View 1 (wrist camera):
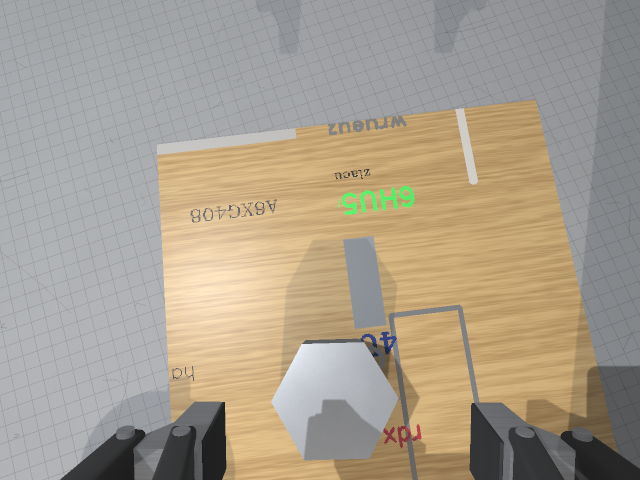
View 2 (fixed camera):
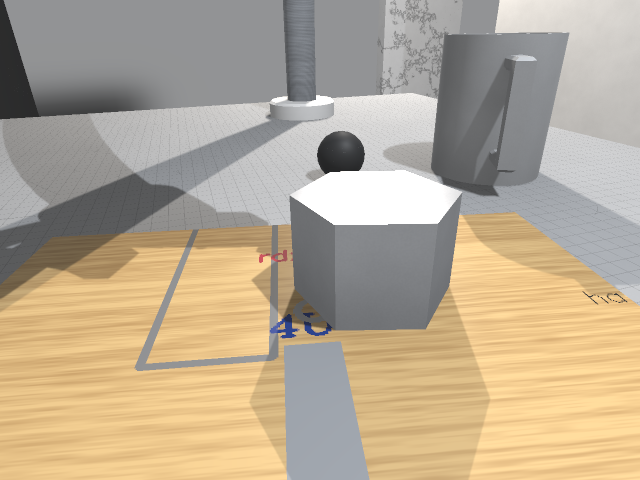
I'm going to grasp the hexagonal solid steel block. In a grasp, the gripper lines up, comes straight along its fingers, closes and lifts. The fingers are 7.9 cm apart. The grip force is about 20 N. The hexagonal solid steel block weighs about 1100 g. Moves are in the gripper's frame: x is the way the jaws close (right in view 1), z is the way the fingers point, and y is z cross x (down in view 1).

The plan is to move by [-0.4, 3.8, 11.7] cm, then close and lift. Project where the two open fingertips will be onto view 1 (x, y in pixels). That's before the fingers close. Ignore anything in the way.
[266, 391] and [396, 391]

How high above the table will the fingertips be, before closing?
2.0 cm

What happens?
It's held firmly, and lifts cleanly.

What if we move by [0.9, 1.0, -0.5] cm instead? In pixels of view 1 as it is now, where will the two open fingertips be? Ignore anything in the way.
[250, 473] and [502, 474]

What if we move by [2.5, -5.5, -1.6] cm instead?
[296, 275] and [586, 274]

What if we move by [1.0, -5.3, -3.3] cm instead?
[232, 295] and [567, 295]

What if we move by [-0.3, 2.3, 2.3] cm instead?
[233, 462] and [440, 463]

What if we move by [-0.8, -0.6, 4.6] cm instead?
[230, 366] and [414, 366]

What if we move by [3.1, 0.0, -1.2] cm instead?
[321, 457] and [591, 459]

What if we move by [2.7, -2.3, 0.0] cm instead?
[310, 365] and [559, 366]
